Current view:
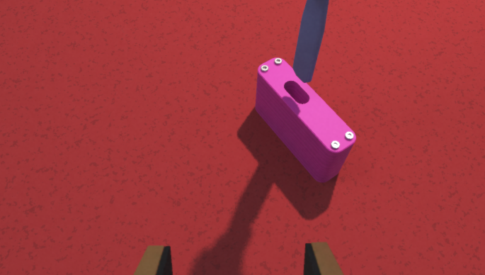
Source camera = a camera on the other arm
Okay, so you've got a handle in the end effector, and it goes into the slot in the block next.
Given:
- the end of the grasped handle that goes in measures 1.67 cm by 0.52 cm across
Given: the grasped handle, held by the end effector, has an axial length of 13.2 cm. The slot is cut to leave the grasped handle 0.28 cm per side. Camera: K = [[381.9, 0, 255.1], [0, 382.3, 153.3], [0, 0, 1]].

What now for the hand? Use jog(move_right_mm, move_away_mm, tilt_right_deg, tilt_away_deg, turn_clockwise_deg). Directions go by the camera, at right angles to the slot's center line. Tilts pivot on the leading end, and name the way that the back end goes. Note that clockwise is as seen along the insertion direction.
jog(-0.9, -0.4, 0, 0, 0)
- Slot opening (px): (296, 92)
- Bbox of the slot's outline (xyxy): [284, 80, 309, 104]
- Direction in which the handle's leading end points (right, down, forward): [-0.04, 0.48, 0.87]
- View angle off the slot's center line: 39 degrees
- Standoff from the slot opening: 15.1 mm
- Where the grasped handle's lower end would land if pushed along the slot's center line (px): (297, 91)
